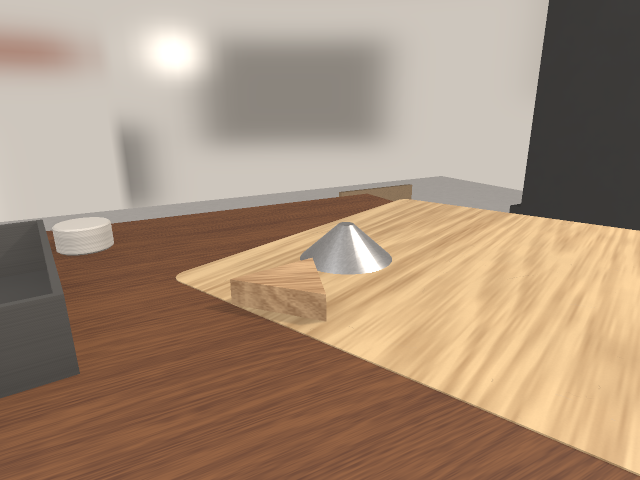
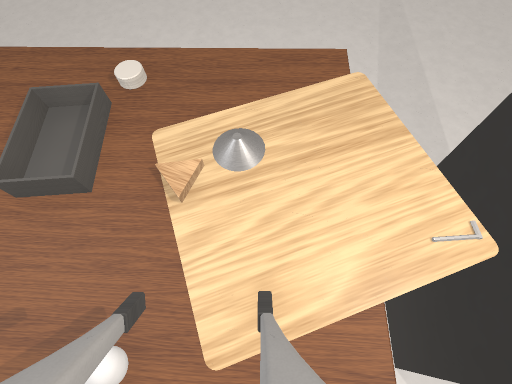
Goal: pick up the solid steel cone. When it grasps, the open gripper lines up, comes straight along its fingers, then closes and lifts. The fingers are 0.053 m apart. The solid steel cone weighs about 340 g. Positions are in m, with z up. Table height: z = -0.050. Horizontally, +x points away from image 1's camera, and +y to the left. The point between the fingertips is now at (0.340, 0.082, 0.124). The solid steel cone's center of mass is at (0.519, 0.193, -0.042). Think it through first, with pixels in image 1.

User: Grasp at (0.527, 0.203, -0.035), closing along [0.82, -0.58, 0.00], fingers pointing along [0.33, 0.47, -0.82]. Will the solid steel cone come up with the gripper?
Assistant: Open fingertips: (313, 244) and (350, 228)
Their height above the table: 0.015 m
Way in: clear.
The fingers overlap it by 0.016 m from their tips.
They meet a corner or a slope.
That's too steep for friction to hold.
Answer: No
